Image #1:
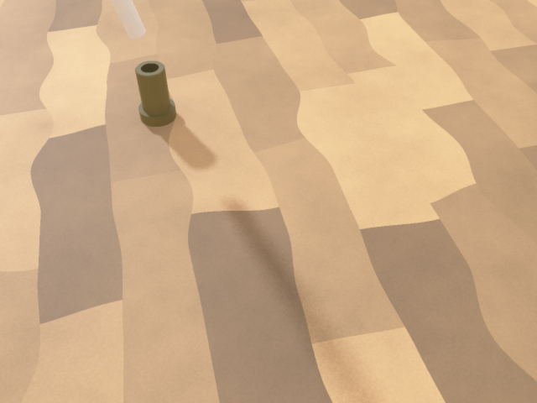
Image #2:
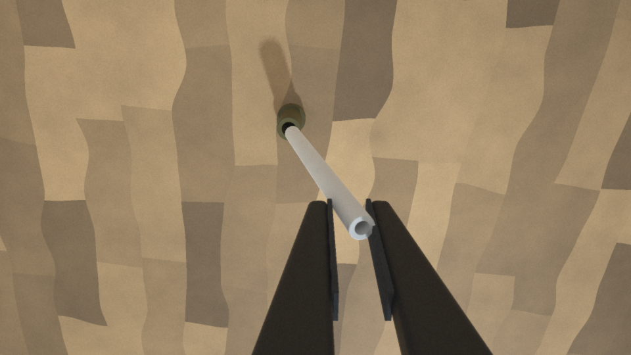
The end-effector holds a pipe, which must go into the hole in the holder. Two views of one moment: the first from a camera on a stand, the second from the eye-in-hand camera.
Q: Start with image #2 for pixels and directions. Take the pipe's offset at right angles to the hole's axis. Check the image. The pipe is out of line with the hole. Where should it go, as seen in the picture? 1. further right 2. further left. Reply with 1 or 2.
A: 2
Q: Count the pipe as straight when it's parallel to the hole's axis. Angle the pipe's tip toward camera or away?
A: toward
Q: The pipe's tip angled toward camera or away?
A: away
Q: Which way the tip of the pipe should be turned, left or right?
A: It should be turned to the right.
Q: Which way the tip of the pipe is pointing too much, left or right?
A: It points too much to the left.
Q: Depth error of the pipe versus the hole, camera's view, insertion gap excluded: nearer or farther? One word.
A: nearer
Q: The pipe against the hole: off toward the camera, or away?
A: toward the camera
